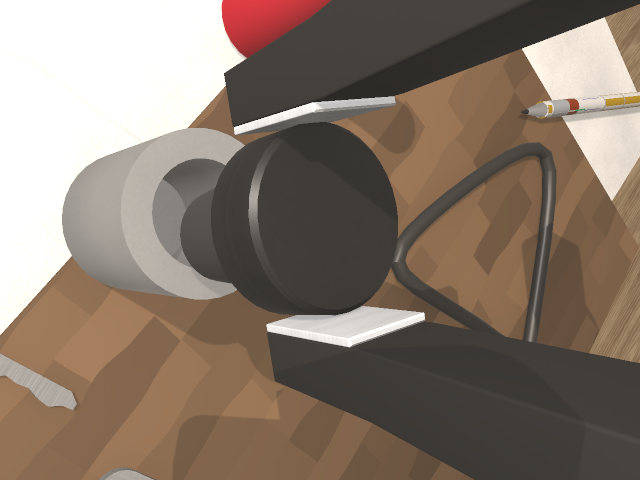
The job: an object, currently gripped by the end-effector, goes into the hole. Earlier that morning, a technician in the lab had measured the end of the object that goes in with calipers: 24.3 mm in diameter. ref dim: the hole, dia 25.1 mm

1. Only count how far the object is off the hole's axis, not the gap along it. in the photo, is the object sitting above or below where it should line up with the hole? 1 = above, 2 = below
2
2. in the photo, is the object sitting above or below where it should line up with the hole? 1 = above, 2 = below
2
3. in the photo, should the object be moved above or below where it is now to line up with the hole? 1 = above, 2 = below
1
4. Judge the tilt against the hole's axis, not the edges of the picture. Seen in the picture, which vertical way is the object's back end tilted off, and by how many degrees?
Up, 4°
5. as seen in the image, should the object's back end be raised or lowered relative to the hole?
it should be lowered.
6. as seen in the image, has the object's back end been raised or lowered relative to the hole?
it's been raised.
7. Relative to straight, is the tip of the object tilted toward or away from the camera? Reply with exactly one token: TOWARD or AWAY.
TOWARD
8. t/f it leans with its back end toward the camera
false
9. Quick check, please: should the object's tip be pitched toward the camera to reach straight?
No
